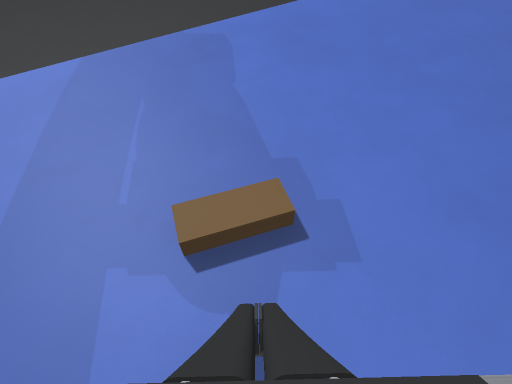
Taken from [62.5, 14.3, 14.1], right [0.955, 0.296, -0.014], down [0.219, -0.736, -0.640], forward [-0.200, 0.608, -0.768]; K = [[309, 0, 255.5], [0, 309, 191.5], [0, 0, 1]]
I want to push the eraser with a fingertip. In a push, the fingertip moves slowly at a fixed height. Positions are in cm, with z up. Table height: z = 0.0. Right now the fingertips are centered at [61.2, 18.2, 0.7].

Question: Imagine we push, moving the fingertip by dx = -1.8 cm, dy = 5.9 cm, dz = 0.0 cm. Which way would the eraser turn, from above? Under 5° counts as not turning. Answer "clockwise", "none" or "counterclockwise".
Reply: counterclockwise

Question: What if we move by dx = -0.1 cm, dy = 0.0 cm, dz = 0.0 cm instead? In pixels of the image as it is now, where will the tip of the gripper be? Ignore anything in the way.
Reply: [257, 319]
